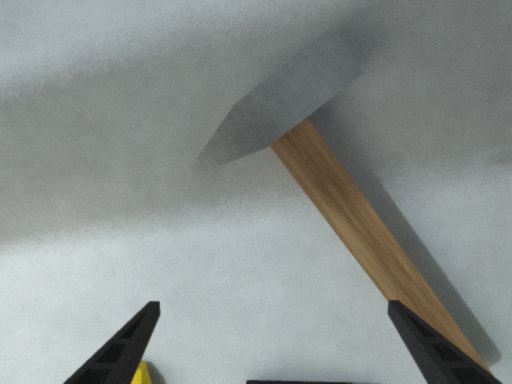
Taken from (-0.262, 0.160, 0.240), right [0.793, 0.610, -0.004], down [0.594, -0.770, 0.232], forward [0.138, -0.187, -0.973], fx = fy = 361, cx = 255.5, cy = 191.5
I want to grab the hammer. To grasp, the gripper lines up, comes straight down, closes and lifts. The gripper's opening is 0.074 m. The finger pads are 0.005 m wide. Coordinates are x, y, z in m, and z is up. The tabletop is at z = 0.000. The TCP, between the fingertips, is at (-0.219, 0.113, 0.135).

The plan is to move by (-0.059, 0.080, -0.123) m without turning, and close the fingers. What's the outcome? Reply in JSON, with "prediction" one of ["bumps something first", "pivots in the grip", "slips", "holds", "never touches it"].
{"prediction": "bumps something first"}

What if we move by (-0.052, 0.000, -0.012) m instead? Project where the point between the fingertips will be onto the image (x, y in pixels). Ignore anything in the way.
(150, 202)

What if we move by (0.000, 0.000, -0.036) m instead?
(270, 260)

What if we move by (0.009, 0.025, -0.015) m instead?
(335, 246)

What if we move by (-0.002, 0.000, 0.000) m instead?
(270, 304)

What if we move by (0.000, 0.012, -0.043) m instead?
(286, 233)

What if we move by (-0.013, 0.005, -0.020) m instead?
(252, 249)
